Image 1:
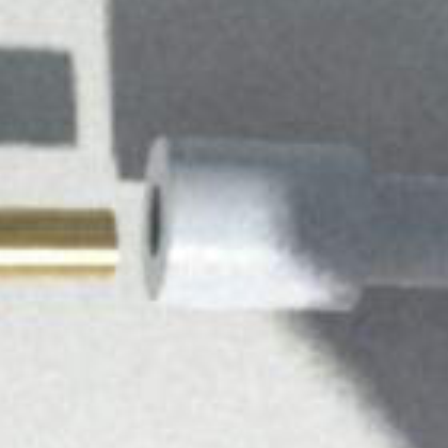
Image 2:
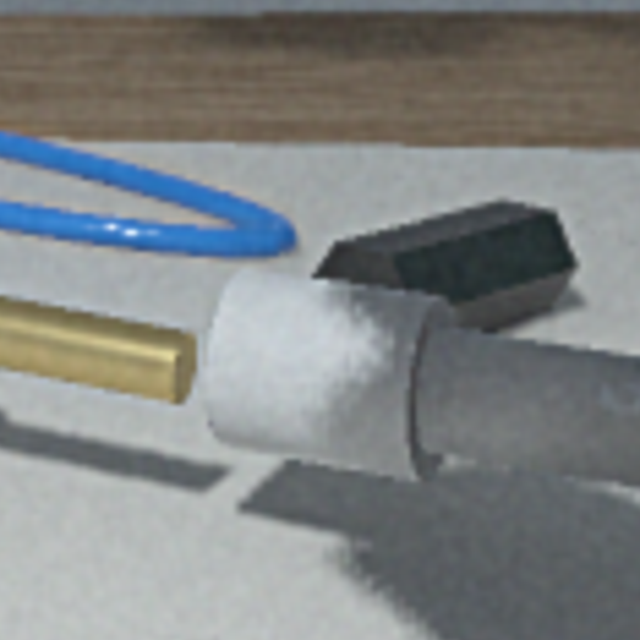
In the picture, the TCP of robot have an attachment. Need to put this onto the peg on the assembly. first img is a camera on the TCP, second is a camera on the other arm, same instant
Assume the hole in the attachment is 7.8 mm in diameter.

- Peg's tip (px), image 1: (111, 243)
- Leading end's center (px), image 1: (155, 220)
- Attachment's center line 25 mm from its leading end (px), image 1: (388, 229)
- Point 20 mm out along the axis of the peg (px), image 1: (299, 244)
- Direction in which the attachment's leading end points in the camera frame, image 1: [-0.94, -0.03, -0.34]
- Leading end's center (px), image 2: (234, 356)
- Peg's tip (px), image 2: (185, 368)
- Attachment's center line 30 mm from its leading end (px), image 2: (530, 404)
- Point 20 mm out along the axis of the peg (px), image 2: (379, 406)
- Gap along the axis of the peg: 4.3 mm
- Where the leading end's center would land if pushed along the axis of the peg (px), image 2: (194, 349)
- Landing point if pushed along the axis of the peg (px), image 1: (113, 219)

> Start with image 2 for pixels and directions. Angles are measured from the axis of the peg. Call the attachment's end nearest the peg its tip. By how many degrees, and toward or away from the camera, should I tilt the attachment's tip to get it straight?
3 degrees, toward the camera.

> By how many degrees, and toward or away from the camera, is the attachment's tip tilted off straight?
3 degrees, away from the camera.

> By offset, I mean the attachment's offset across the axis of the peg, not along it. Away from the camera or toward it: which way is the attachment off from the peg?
away

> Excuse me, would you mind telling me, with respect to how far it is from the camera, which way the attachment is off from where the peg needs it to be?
Too far from the camera

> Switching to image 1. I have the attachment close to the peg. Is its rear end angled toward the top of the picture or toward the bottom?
Bottom

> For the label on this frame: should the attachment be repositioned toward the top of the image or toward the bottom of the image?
Bottom

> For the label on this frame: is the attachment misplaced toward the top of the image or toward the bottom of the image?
Top

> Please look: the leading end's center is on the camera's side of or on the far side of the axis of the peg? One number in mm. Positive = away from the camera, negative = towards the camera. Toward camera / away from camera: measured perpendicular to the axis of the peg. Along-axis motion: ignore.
-1.3
